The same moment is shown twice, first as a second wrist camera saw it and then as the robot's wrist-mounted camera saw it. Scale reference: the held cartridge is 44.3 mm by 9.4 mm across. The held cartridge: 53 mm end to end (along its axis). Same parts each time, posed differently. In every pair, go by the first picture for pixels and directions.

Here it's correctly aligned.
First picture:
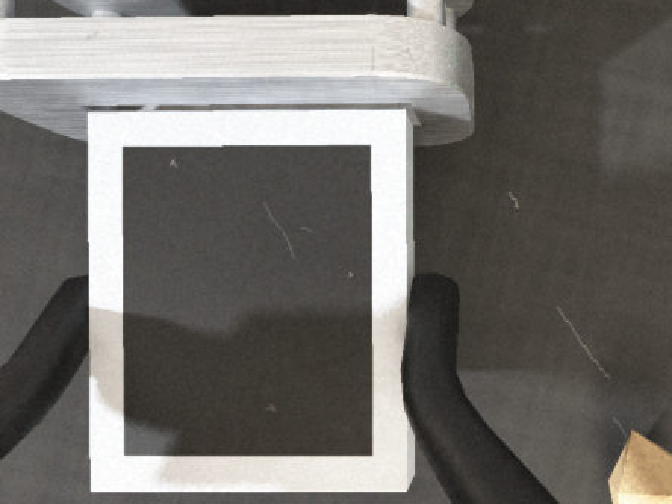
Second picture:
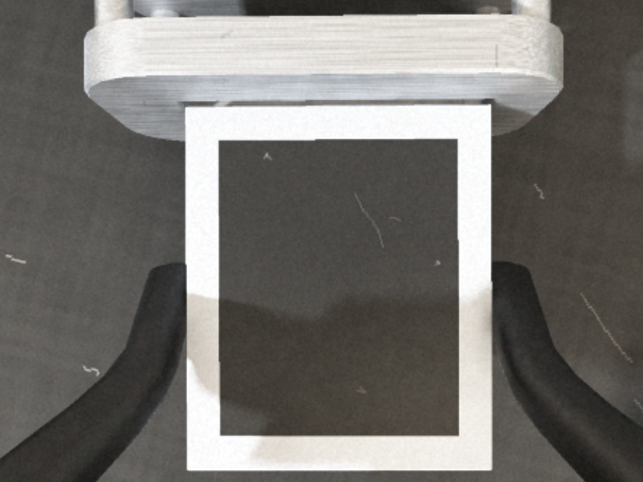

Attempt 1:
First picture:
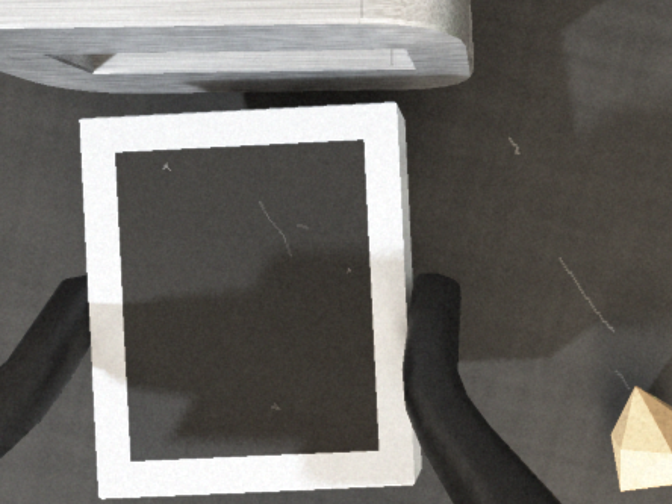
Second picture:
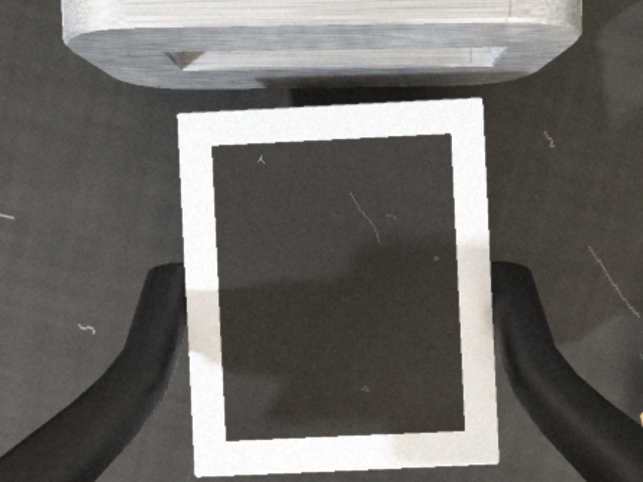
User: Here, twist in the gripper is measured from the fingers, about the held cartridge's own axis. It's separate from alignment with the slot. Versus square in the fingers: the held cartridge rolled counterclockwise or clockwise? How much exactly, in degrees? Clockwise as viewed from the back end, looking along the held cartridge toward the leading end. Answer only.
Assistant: Counterclockwise, 0.1°
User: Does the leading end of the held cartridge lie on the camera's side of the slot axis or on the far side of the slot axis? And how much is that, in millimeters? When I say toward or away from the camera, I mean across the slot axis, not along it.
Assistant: Far side, 6.4 mm
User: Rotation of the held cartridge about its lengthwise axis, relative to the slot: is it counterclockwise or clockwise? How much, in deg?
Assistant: 0.0°
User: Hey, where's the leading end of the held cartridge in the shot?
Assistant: (248, 118)
